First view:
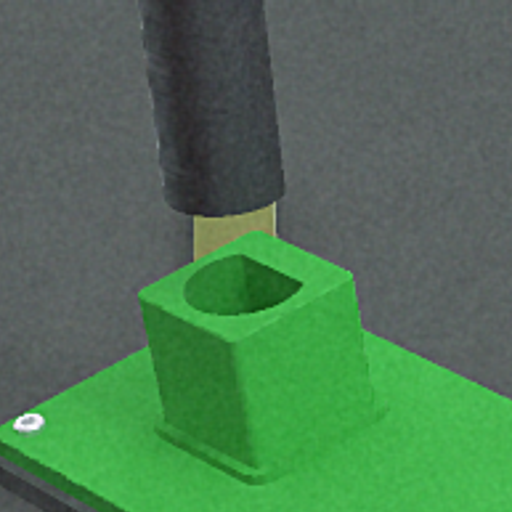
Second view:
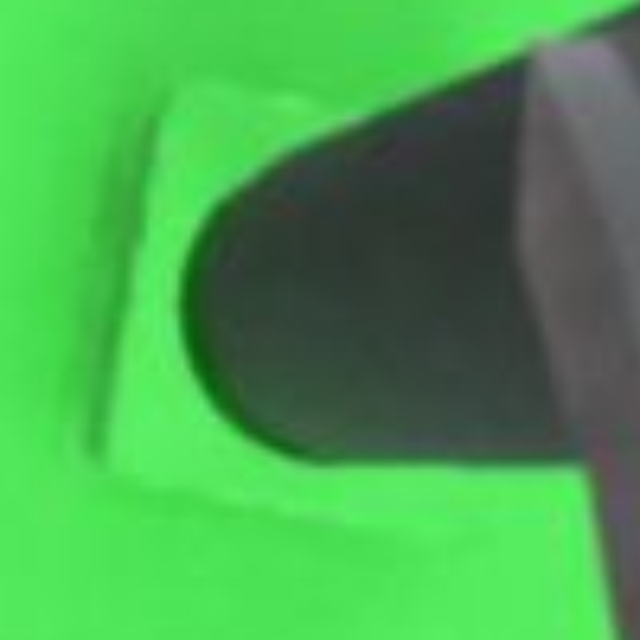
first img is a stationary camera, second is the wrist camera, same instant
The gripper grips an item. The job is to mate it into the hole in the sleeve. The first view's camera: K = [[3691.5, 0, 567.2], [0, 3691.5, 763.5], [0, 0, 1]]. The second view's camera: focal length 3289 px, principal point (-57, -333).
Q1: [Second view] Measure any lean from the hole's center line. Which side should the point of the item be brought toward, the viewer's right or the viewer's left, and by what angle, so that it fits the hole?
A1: The viewer's right, 5°
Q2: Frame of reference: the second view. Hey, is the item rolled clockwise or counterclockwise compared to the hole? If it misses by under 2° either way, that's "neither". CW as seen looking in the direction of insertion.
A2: neither
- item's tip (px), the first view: (226, 190)
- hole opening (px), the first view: (244, 283)
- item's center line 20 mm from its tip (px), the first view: (212, 77)
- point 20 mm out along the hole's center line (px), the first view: (223, 177)
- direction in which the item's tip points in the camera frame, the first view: [0.07, 0.84, 0.55]
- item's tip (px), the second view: (367, 297)
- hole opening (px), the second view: (330, 308)
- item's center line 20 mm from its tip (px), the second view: (447, 281)
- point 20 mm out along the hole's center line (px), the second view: (372, 295)
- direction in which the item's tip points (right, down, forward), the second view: [-0.10, 0.23, 0.97]
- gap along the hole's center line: 17.6 mm
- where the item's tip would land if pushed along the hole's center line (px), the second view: (330, 309)
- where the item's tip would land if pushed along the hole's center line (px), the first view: (244, 283)
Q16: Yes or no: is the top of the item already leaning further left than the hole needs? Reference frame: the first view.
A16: no
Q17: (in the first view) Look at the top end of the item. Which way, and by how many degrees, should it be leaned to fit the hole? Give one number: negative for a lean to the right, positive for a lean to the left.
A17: +4°
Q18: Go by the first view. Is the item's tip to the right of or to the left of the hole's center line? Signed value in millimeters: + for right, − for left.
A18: 0.0
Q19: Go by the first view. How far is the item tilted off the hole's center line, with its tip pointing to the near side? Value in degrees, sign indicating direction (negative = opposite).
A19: 4
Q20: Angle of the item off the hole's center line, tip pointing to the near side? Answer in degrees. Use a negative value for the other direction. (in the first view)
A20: 4
